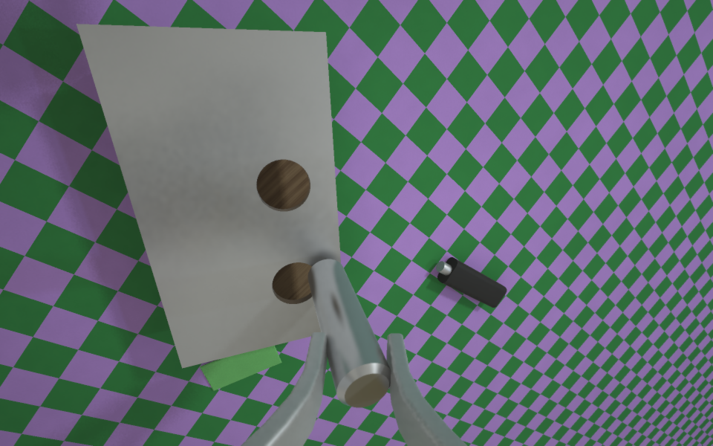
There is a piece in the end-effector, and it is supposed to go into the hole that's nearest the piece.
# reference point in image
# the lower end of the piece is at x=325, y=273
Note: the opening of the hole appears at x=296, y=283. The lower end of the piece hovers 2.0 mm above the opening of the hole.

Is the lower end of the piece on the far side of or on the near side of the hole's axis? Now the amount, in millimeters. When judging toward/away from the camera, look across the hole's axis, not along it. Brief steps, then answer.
Tip at x=325, y=273, hole at x=296, y=283
Gap along the axis ≈ 2.0 mm
Pushed straight in, it lands at x=324, y=271
Its miss has a component of 1.3 px to the near side
Scale that way ≈ 1.74 px/mm
Offset = 1.3 / 1.74 = 0.7 mm
Answer: 0.7 mm to the near side
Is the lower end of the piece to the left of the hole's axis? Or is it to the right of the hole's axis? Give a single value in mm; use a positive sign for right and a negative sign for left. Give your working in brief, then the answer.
Tip at x=325, y=273, hole at x=296, y=283
Gap along the axis ≈ 2.0 mm
Pushed straight in, it lands at x=324, y=271
Its miss has a component of 31.0 px right
Scale that way ≈ 2.04 px/mm
Offset = 31.0 / 2.04 = 15.2 mm
Answer: 15.2
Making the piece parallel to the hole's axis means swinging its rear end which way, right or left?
Right
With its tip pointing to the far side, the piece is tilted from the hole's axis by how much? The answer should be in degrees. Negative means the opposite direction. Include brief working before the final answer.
If it were straight, the piece would be seen about 31° from end-on
It's seen about 35° from end-on
Its rear end leans 35 - 31 = 4° to the far side, so its tip points to the near side
Answer: -4
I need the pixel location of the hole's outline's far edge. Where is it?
x=303, y=302
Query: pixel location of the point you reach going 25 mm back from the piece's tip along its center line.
x=336, y=304
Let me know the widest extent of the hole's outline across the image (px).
48
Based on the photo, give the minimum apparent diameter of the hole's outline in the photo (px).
40
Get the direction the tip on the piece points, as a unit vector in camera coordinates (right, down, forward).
[-0.28, -0.40, 0.87]
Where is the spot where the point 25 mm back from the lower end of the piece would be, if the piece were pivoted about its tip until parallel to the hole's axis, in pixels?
x=338, y=300
